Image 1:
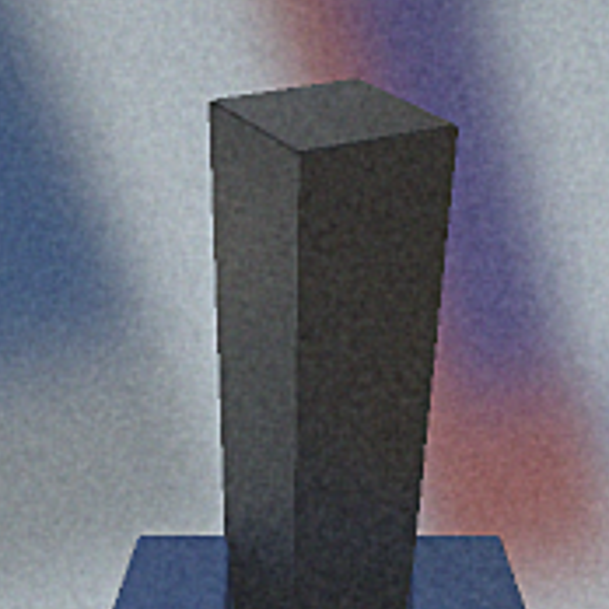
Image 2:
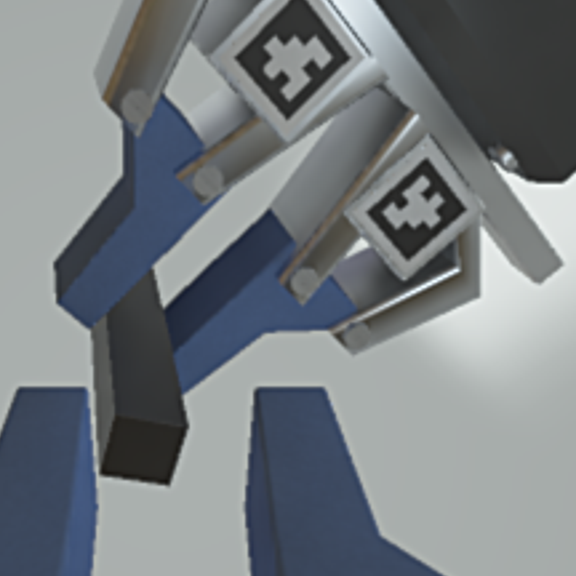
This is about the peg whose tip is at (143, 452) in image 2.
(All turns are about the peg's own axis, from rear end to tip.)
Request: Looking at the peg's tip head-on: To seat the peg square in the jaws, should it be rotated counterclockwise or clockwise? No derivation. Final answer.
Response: clockwise
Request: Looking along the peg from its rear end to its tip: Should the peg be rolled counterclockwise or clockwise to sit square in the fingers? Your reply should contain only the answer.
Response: counterclockwise
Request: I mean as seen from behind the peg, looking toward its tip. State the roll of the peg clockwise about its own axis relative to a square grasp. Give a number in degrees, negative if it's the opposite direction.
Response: 31
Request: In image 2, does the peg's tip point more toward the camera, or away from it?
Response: toward
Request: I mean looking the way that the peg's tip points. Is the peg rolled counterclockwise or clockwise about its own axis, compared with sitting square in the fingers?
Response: clockwise
